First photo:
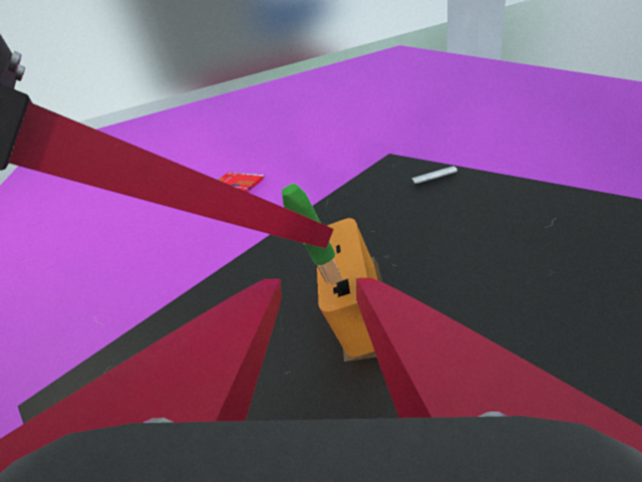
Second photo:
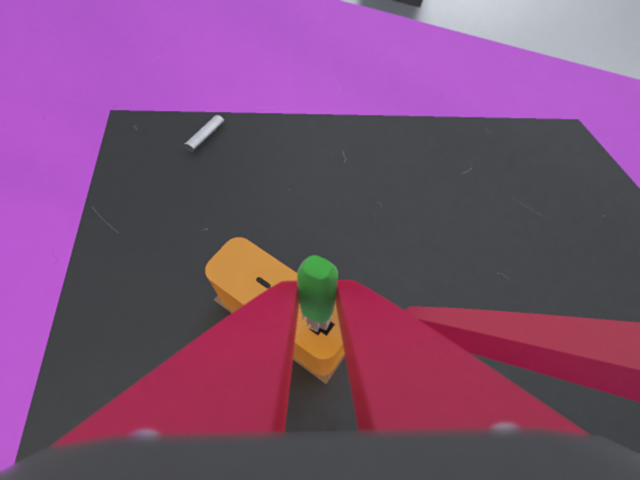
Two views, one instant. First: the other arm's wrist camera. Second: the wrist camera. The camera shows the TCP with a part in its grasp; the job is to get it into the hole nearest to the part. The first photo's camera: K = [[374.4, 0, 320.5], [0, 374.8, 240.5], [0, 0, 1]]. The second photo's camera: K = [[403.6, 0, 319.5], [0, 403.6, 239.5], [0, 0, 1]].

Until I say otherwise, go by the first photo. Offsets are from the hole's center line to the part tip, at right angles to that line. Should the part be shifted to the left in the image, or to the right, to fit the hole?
It should be shifted to the right.
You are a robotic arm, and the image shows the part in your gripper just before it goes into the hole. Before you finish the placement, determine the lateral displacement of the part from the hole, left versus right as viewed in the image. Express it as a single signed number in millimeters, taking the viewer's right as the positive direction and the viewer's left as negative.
-1.3 mm
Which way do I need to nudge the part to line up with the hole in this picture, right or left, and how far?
Right, 1.3 mm
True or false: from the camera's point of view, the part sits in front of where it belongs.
False
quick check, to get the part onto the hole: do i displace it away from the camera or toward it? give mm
toward the camera, 1.1 mm
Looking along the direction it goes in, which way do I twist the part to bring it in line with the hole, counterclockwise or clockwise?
Twist it 11° clockwise.
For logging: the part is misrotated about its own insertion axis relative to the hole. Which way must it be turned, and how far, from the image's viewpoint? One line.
clockwise 11 degrees
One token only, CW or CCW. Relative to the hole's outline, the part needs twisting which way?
CW
